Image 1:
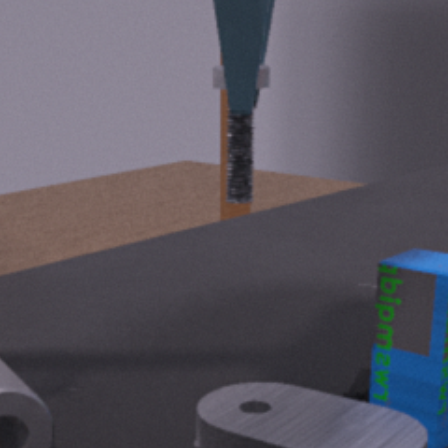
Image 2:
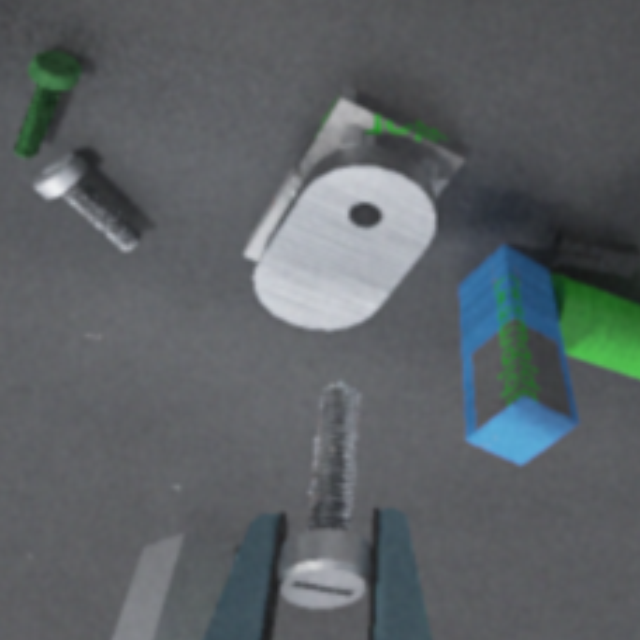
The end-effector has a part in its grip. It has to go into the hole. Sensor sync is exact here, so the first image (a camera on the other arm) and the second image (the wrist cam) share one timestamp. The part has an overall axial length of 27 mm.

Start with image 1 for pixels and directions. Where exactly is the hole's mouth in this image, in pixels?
(255, 407)

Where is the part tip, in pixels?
(239, 201)

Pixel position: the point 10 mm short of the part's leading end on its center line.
(240, 152)

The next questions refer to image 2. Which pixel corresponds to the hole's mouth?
(365, 215)

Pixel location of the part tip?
(341, 393)

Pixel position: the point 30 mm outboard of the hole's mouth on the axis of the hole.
(351, 325)

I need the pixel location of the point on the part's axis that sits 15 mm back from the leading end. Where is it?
(332, 491)

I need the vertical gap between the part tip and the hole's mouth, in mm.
47

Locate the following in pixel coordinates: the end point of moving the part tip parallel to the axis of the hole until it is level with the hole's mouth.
(366, 201)

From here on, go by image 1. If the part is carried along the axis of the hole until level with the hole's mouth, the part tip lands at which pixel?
(238, 406)

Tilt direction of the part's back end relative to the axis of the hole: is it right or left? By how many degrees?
0°

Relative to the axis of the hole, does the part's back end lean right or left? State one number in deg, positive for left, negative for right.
0

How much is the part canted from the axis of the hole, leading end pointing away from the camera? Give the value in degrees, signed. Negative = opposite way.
-2
